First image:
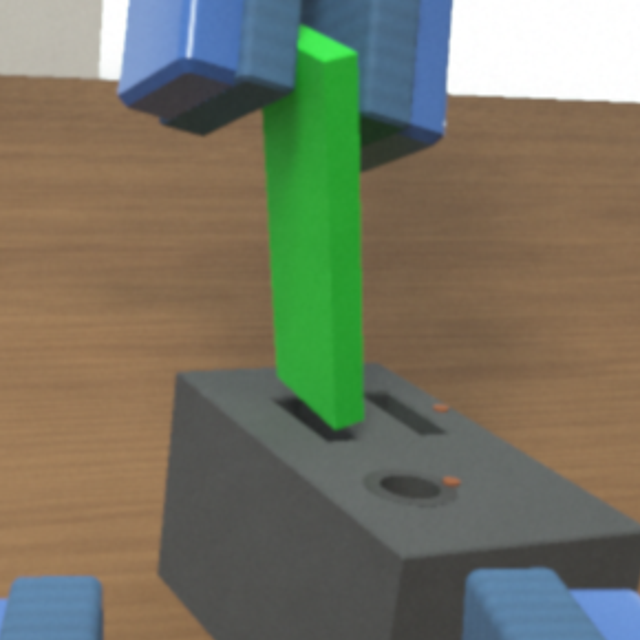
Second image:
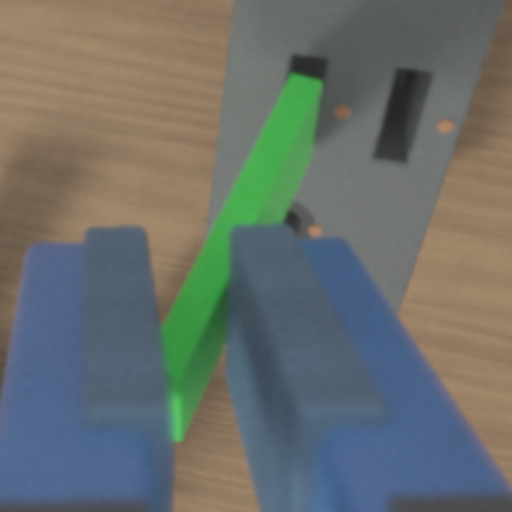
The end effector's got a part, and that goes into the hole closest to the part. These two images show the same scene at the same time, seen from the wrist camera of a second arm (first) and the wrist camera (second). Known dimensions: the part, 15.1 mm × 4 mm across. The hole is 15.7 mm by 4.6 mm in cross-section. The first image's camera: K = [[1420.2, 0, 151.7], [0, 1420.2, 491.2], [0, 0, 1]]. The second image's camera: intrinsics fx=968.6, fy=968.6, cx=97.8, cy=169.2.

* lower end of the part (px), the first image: [319, 398]
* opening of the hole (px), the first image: [315, 417]
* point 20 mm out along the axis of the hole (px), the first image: [335, 264]
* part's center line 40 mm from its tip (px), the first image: [307, 92]
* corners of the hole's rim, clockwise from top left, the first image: [271, 398], [302, 396], [361, 438], [328, 440]
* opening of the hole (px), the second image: [301, 105]
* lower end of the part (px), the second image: [301, 117]
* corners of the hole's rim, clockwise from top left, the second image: [292, 56], [328, 60], [309, 151], [276, 146]
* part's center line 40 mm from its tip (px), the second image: [185, 358]
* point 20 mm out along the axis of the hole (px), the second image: [292, 207]
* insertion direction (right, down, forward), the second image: [0.21, -0.66, 0.72]
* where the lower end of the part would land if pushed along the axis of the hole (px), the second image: [303, 105]
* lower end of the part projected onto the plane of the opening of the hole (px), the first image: [316, 417]
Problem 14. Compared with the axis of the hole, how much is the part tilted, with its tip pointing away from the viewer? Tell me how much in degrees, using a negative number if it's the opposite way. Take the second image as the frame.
-7
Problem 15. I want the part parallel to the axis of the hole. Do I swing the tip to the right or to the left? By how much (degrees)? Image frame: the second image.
left, 15°
